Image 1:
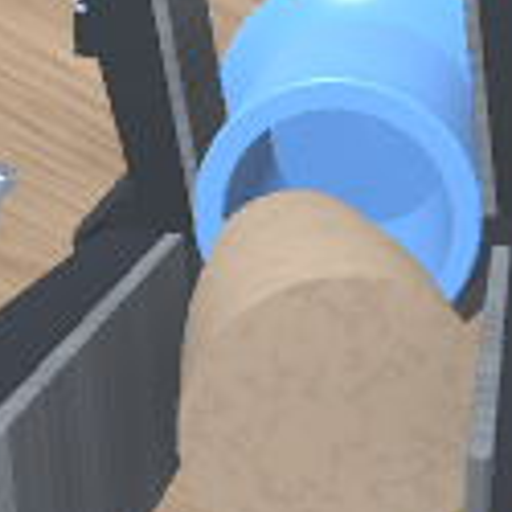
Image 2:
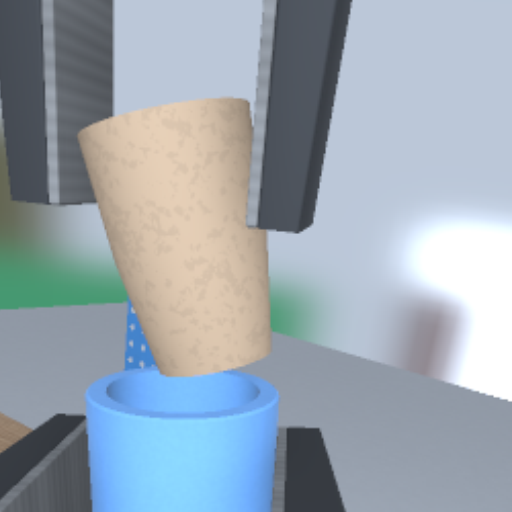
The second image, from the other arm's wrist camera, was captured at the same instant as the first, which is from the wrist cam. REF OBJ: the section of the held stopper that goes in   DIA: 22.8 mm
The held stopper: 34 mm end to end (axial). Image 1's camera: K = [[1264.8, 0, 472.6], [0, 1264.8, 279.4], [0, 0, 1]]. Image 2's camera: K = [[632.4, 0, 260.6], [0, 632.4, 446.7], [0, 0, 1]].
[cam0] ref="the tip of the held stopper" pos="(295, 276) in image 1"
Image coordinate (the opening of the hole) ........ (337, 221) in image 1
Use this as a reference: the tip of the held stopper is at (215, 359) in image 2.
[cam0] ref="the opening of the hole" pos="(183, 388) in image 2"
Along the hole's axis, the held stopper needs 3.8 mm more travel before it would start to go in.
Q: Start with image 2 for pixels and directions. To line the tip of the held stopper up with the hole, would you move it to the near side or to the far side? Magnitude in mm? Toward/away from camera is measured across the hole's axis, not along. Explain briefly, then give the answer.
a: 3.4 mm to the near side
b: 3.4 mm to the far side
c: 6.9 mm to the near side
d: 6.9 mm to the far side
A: Image 2: tip at (215, 359), hole at (183, 388)
Image 1: tip at (295, 276), hole at (337, 221)
Let g be the gap along the axis, d the offset away from image 2's camera, and s the offset to the right in image 2
s ≈ 4.9 mm
In image 2 it looks 4.6 mm out along the axis: 0.96 g + 0.28 d - 0.01 s = 4.6
In image 1 it looks 6.4 mm out along the axis: 0.33 g + 0.81 d + 0.49 s = 6.4
Solving: g = 3.9 mm, d = 3.4 mm
Answer: a
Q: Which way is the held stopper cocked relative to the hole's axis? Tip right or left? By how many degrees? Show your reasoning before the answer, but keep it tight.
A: Tip at (215, 359)
30 mm back along its center line: (171, 154)
If it were straight, that would be at (219, 150)
The difference has a component of 47.7 px left
At about 7.15 px/mm, that's 47.7 / 7.15 = 6.7 mm
Its rear end leans asin(6.7 / 30) = 13° that way, so its tip points right
Answer: 13° right
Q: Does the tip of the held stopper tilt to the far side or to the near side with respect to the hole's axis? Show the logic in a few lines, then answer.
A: If it were straight, the held stopper would be seen about 76° from end-on
It's seen about 78° from end-on
Its rear end leans 78 - 76 = 2° to the far side, so its tip points to the near side
Answer: Near side
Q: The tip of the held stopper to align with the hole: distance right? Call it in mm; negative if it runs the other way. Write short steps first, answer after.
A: Tip at (215, 359), hole at (183, 388)
Gap along the axis ≈ 3.8 mm
Pushed straight in, it lands at (215, 383)
Its miss has a component of 31.4 px right
Scale that way ≈ 6.41 px/mm
Offset = 31.4 / 6.41 = 4.9 mm
Answer: -4.9
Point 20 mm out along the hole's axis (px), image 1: (315, 294)
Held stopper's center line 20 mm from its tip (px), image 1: (319, 353)
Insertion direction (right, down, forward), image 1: [-0.01, -0.36, 0.93]
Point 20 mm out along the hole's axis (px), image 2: (183, 253)
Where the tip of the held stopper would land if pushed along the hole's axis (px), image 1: (300, 263)
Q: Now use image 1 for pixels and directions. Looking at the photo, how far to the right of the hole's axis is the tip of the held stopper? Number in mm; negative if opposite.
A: -2.2
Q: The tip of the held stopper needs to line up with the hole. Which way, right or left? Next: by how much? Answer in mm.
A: 2.2 mm right
